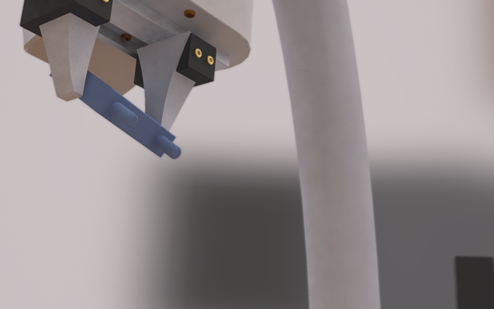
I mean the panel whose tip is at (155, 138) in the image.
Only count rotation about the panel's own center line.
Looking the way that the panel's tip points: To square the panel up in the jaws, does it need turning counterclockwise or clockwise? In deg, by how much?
9.6° clockwise
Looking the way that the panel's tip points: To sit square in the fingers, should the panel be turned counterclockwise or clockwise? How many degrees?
9.6° clockwise
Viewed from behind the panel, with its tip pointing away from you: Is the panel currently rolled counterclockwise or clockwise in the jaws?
counterclockwise
